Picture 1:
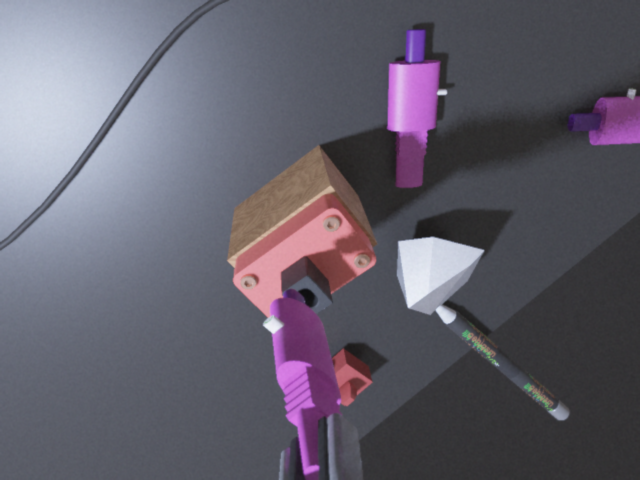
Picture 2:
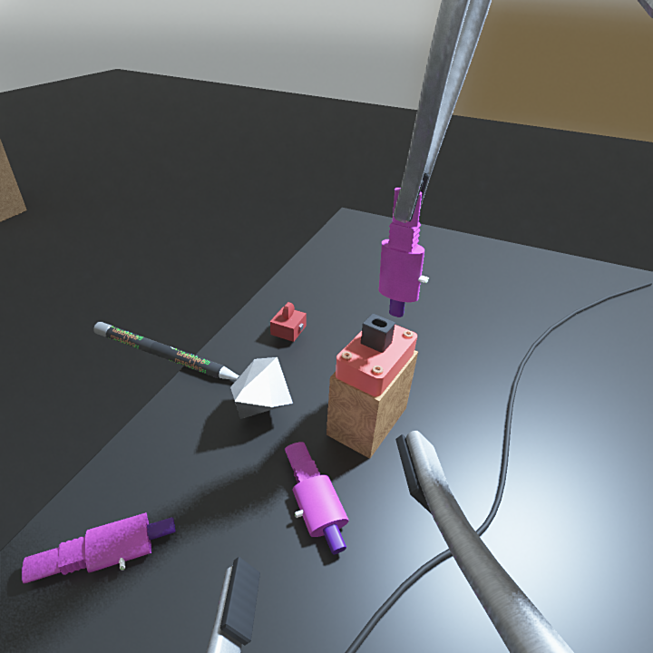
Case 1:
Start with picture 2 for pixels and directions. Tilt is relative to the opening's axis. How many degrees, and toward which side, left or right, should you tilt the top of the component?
3 degrees, right
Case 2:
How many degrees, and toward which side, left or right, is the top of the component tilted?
3 degrees, left
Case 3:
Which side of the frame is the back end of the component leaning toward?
Left
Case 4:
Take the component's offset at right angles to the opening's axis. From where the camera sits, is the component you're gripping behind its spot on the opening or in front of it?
In front
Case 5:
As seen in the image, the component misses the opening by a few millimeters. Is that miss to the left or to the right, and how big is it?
To the right, 9.4 mm
